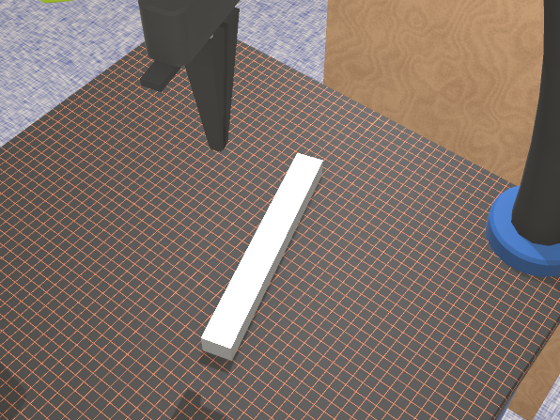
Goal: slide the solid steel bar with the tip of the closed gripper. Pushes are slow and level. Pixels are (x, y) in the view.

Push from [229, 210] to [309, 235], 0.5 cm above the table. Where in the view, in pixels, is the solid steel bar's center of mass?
[267, 248]

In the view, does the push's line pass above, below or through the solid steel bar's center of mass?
Above it

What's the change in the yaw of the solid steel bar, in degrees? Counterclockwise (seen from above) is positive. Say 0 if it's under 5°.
-23
